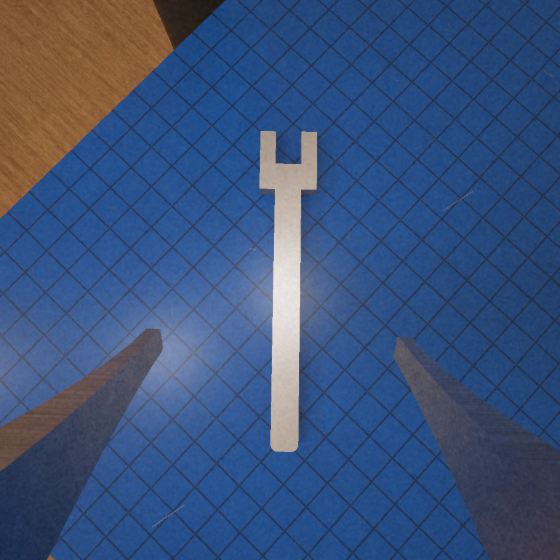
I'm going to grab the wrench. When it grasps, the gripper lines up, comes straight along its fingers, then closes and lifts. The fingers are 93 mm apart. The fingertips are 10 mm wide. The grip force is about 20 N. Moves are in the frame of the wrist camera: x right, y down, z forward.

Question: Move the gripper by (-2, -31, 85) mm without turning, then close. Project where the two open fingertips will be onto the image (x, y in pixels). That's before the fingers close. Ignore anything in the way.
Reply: (210, 269) and (340, 273)

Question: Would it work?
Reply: Yes
